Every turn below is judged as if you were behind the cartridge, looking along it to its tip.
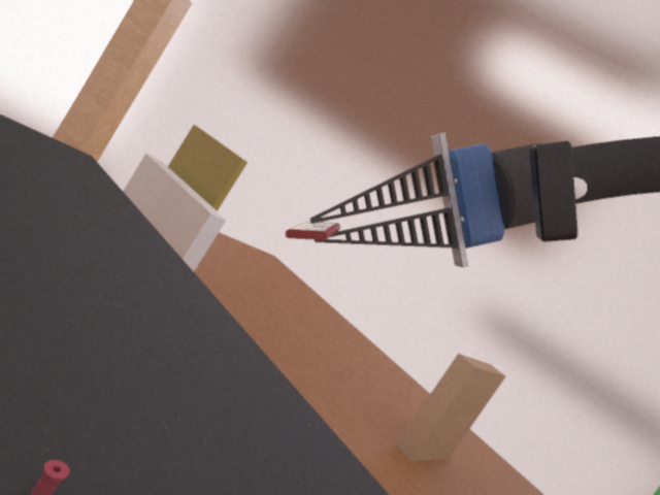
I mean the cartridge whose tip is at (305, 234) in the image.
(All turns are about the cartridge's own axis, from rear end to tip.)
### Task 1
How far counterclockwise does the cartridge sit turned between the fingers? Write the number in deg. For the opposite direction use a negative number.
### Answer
14
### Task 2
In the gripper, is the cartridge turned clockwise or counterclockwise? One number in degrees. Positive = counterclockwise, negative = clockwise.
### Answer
14
